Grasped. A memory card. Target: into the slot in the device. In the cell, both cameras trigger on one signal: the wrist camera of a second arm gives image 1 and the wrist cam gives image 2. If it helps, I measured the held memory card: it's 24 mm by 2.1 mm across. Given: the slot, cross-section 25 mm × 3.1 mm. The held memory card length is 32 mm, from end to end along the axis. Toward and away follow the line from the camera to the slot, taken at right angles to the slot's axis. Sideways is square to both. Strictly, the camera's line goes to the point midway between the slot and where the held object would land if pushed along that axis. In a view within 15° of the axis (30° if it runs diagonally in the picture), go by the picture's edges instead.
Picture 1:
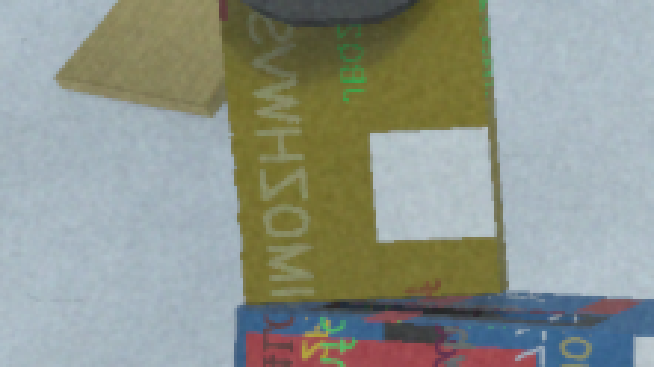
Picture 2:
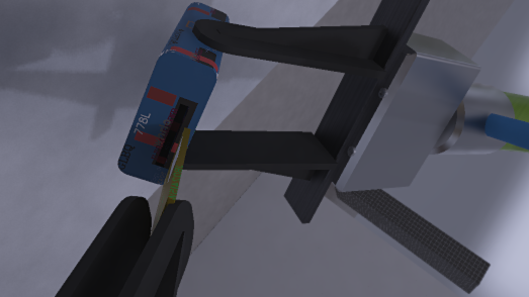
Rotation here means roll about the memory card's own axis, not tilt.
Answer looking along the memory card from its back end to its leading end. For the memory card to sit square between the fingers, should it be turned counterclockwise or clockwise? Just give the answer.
counterclockwise
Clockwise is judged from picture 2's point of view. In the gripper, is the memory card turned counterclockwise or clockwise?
clockwise
